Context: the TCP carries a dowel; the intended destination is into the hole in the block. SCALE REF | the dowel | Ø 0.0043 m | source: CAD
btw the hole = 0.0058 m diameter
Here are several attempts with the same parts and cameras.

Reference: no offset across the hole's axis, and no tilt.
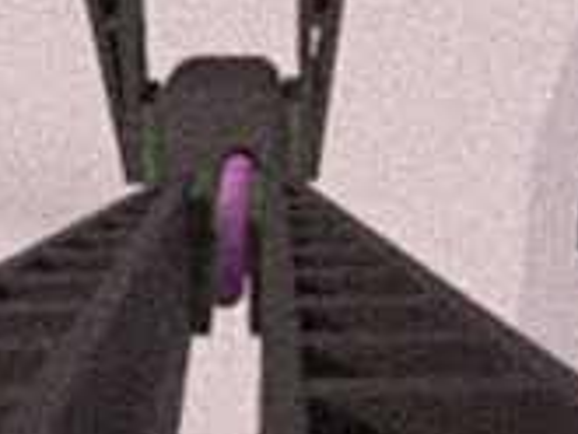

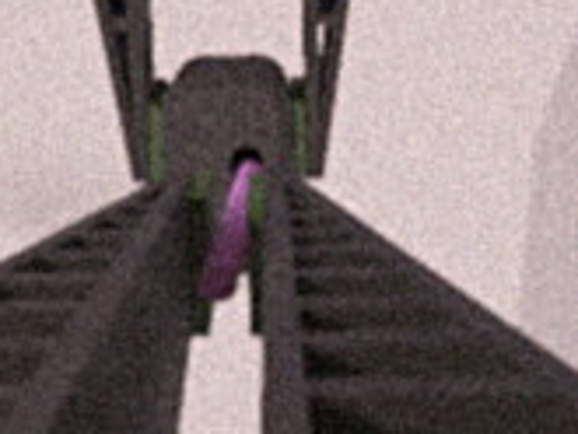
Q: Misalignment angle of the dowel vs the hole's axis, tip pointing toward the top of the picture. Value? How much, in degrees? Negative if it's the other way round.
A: -2

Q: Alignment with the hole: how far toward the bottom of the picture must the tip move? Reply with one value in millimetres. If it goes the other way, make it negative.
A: -1.1
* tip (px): [251, 176]
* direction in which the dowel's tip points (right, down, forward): [0.05, -0.15, 0.99]

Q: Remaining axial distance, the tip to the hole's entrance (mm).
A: Can't tell exactly from nearly end-on: roughly 1 to 23 mm. A look from the side would settle it.

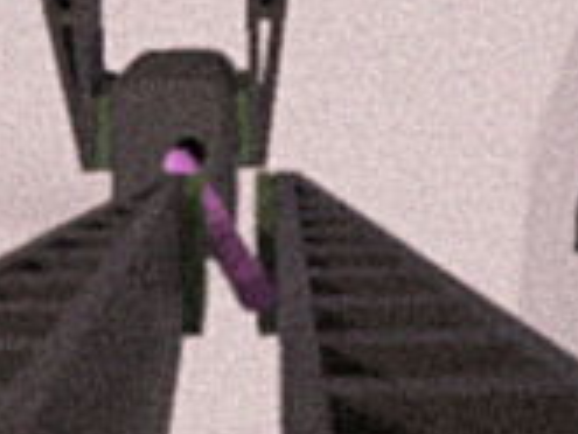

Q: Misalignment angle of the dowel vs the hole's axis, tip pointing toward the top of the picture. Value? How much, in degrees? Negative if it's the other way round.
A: 2

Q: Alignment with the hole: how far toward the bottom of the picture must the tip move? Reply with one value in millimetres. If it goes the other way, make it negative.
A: 0.6
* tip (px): [177, 162]
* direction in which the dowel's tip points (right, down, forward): [-0.19, -0.20, 0.96]

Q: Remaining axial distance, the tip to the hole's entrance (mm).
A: Can't tell exactly from nearly end-on: roughly 8 to 30 mm. A look from the side would settle it.

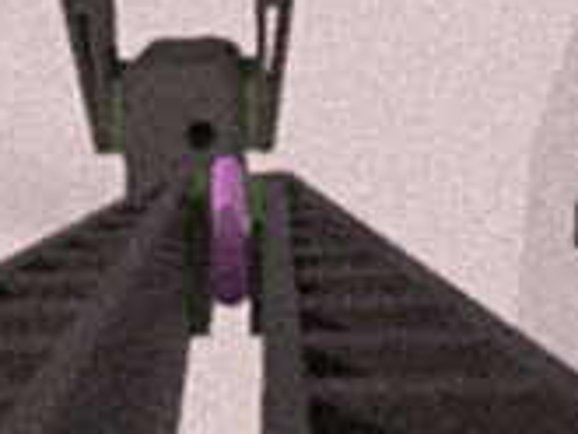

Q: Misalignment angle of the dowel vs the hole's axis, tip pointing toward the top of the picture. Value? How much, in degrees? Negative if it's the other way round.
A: 0

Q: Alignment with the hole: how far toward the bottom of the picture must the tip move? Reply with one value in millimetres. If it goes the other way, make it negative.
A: -2.1
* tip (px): [227, 169]
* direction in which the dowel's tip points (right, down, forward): [-0.03, -0.17, 0.98]

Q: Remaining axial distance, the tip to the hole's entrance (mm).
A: Can't tell exactly from nearly end-on: roughly 15 to 38 mm. A look from the side would settle it.

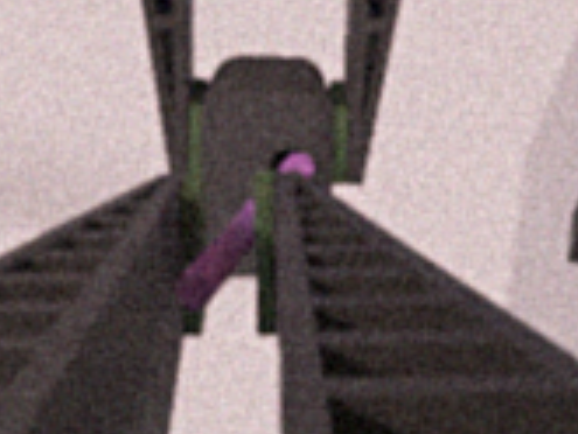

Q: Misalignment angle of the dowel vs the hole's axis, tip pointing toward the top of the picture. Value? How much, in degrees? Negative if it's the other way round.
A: 1

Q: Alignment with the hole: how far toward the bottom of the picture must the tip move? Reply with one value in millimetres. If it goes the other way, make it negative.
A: 0.8
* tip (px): [299, 166]
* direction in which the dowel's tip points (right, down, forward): [0.20, -0.18, 0.96]

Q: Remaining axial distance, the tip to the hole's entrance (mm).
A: Can't tell exactly from nearly end-on: roughly 0 to 21 mm. A look from the side would settle it.

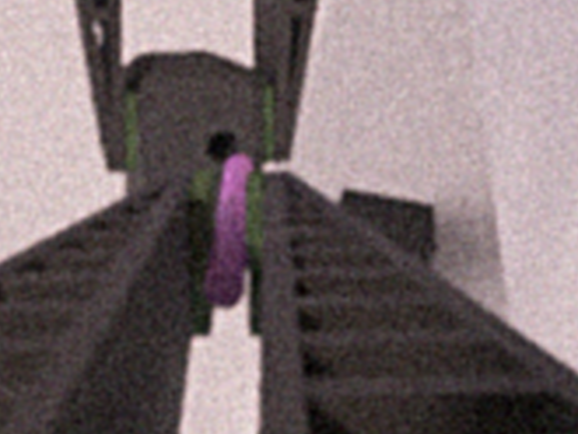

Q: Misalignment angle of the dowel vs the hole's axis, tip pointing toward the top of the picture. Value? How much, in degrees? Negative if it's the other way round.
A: 2

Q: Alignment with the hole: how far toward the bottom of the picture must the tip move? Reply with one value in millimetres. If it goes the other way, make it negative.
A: -1.3
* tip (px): [239, 168]
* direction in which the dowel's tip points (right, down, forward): [0.01, -0.18, 0.98]

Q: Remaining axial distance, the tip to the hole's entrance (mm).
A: Can't tell exactly from nearly end-on: roughly 10 to 33 mm. A look from the side would settle it.

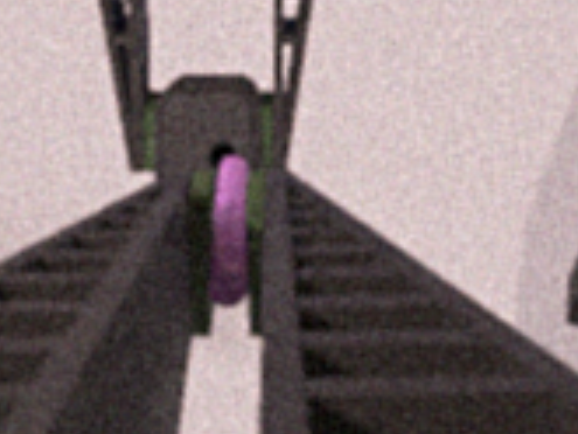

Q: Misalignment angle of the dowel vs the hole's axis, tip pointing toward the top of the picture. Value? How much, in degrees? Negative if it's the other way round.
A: 3

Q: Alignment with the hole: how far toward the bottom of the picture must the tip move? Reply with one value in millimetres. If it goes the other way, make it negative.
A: 4.6
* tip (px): [234, 169]
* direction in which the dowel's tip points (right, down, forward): [-0.01, -0.17, 0.98]

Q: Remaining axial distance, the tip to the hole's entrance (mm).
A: Can't tell exactly from nearly end-on: roughly 46 to 72 mm. A look from the side would settle it.

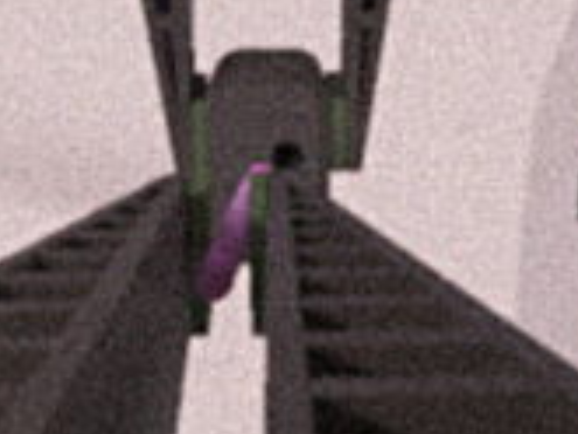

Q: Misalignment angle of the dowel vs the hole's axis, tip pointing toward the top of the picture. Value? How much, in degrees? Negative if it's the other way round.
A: -3

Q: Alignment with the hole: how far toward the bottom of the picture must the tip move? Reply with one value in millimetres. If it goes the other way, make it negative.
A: -0.7
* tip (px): [261, 176]
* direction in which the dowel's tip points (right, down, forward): [0.08, -0.15, 0.99]

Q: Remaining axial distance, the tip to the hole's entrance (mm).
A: Can't tell exactly from nearly end-on: roughly 7 to 30 mm. A look from the side would settle it.
